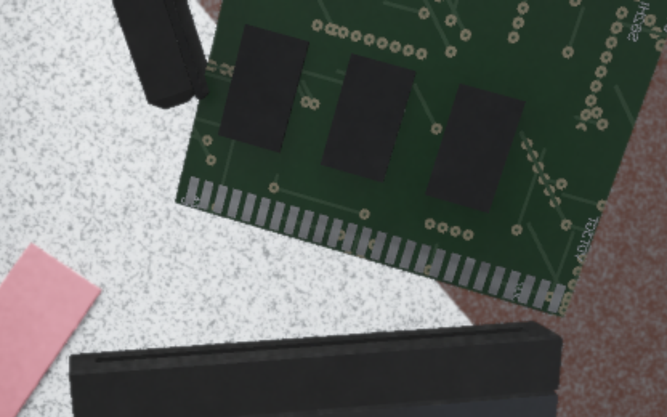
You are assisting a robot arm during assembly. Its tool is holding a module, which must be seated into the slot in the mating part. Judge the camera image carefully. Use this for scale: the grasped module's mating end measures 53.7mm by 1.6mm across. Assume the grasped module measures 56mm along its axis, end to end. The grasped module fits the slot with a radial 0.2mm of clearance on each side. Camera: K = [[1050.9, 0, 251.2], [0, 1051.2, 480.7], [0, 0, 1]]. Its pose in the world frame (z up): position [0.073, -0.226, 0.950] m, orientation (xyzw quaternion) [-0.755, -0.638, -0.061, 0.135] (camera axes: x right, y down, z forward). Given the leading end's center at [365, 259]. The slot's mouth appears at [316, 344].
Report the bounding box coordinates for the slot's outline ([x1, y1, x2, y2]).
[98, 327, 525, 362]

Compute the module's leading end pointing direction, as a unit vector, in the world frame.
[0.82, -0.29, -0.49]

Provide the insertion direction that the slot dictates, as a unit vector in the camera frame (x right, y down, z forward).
[0.03, 0.92, 0.38]

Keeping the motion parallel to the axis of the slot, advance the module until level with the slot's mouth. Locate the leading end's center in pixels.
[365, 314]

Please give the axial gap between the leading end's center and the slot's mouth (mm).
7.5 mm

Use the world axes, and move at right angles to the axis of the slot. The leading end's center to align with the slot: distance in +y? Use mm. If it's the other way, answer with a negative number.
-11.6

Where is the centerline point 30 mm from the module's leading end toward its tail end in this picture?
[437, 22]

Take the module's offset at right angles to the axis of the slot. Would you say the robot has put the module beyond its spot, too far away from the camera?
Yes

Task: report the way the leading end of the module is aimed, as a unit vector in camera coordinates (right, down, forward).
[-0.26, 0.91, 0.32]

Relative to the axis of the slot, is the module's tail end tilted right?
Yes

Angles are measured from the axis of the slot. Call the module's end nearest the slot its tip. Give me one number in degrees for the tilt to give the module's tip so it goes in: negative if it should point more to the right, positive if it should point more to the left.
-17°

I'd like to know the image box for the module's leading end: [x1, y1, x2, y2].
[178, 204, 558, 316]

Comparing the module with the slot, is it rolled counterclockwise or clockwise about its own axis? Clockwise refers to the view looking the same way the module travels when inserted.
Clockwise

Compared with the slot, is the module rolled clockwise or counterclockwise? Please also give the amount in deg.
Clockwise, 20 deg

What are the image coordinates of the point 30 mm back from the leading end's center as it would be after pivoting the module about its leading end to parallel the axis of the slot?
[368, 12]

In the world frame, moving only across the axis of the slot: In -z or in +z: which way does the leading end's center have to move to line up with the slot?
+z

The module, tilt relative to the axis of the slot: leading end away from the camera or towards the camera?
Towards

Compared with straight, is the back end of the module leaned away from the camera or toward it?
Away from the camera
